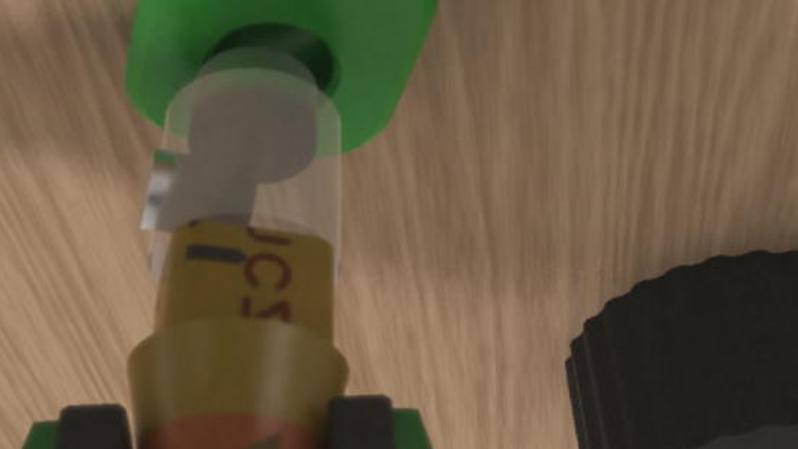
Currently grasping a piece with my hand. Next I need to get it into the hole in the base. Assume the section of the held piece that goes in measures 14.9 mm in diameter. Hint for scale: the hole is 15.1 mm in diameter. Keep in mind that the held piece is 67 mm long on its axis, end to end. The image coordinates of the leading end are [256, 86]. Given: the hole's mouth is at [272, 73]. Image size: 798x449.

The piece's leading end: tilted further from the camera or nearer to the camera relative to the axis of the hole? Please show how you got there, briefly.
If it were straight, the piece would be seen about 45° from end-on
It's seen about 49° from end-on
Its rear end leans 49 - 45 = 4° further from the camera, so its leading end points nearer to the camera
Answer: Nearer

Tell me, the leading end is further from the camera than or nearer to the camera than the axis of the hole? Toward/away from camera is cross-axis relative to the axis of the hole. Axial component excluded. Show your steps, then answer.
Leading end at [256, 86], hole at [272, 73]
Gap along the axis ≈ 1.2 mm
Pushed straight in, it lands at [256, 78]
Its miss has a component of 6.1 px further from the camera
Scale that way ≈ 5.82 px/mm
Offset = 6.1 / 5.82 = 1.0 mm
Answer: Further

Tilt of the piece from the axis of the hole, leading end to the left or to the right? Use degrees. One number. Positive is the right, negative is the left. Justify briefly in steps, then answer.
Leading end at [256, 86]
30 mm back along its center line: [243, 301]
If it were straight, that would be at [247, 291]
The difference has a component of 4.4 px to the left
At about 9.62 px/mm, that's 4.4 / 9.62 = 0.5 mm
Its rear end leans asin(0.5 / 30) = 1° that way, so its leading end points to the right
Answer: 1

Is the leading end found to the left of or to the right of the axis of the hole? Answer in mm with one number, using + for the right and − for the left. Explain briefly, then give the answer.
Leading end at [256, 86], hole at [272, 73]
Gap along the axis ≈ 1.2 mm
Pushed straight in, it lands at [256, 78]
Its miss has a component of 15.6 px to the left
Scale that way ≈ 8.25 px/mm
Offset = 15.6 / 8.25 = 1.9 mm
Answer: -1.9
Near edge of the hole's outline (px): [273, 27]
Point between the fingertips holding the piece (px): [231, 444]
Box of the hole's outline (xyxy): [209, 27, 333, 115]
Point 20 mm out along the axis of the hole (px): [268, 201]
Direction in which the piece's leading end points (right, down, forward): [-0.02, -0.75, 0.66]
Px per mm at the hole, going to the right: 8.3
